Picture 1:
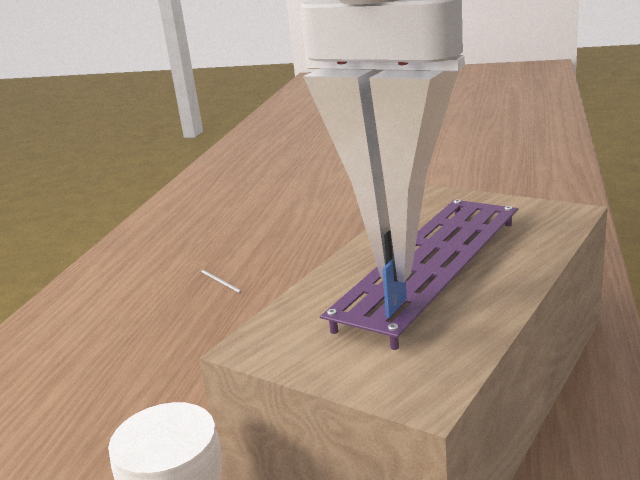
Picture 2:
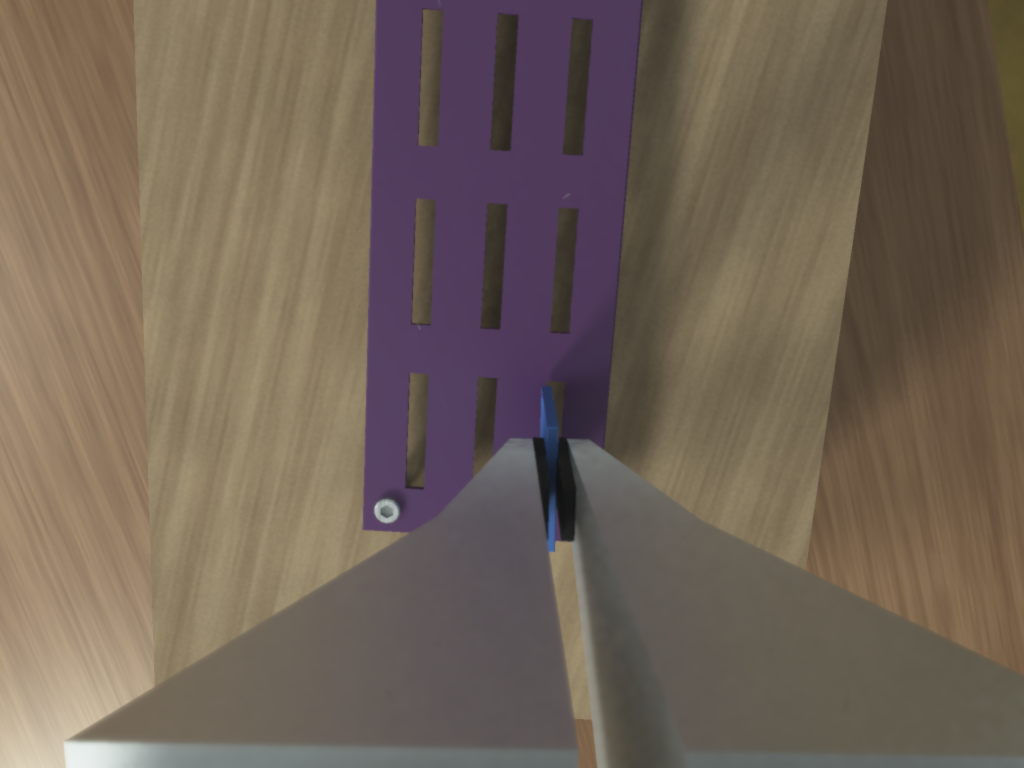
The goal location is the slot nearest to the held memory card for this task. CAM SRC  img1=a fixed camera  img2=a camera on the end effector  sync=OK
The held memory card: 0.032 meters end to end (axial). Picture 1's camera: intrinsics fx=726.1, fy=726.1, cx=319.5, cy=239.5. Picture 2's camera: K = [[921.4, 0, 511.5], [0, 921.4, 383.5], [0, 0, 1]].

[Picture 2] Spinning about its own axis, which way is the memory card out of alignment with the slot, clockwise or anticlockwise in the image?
It's out anticlockwise.
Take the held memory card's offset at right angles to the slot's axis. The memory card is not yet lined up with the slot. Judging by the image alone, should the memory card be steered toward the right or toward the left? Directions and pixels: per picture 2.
Toward the right
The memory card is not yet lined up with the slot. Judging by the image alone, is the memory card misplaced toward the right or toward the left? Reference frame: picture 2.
Toward the left
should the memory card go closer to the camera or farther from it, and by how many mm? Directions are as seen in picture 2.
farther from the camera, 0.6 mm
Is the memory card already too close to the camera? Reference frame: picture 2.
Yes
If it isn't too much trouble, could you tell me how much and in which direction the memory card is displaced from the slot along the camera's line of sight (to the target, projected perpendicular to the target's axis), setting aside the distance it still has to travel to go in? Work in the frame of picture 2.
0.6 mm toward the camera
